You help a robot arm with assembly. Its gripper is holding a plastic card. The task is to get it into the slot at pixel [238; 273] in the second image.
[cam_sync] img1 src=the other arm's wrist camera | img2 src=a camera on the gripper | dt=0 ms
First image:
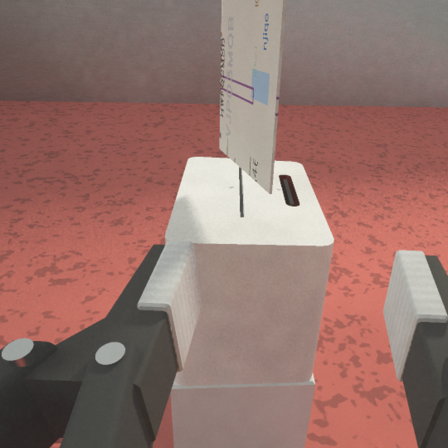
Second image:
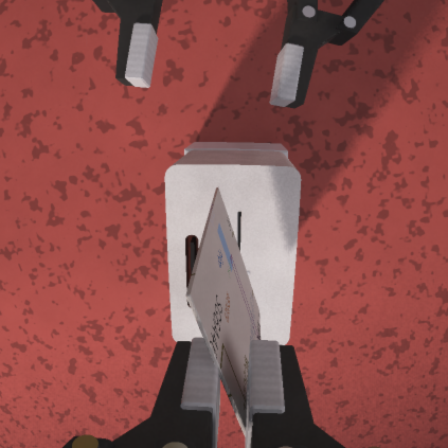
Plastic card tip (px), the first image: (242, 168)
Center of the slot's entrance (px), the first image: (241, 187)
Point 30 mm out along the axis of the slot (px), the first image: (243, 112)
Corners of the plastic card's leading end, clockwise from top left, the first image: (220, 150), (222, 150), (270, 192), (267, 193)
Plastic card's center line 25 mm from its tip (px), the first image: (244, 96)
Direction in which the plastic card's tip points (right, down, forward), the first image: [-0.09, 0.90, 0.43]
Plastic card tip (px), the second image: (239, 252)
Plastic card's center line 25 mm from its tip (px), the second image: (238, 280)
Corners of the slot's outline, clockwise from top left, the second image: (237, 214), (241, 214), (238, 327), (235, 327)
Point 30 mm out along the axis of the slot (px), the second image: (237, 304)
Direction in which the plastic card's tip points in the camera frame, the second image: [0.03, -0.52, 0.85]
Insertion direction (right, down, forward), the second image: [0.03, -0.48, 0.88]
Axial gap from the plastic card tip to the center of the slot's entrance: 13.0 mm
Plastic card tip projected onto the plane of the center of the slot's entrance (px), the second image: (239, 242)
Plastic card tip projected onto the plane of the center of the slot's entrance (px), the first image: (240, 201)

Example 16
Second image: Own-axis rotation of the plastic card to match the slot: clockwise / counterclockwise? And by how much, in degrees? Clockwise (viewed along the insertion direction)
Clockwise, 18 degrees

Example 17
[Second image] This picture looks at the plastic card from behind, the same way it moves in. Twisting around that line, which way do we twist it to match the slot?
Clockwise.

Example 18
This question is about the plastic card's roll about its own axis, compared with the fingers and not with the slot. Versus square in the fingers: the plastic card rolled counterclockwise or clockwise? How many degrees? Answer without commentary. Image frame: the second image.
Counterclockwise, 19 degrees

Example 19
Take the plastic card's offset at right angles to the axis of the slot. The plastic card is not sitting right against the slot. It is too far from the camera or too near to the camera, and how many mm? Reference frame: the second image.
Too near to the camera, by 14.1 mm.

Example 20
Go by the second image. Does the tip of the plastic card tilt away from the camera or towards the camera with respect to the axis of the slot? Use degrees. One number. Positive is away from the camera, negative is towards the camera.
-3

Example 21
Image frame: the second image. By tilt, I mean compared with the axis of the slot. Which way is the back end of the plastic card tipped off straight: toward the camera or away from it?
The back end is tipped away from the camera.

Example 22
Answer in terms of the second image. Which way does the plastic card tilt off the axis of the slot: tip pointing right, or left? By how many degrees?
0 degrees

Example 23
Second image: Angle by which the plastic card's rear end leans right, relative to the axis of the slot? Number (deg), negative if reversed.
0
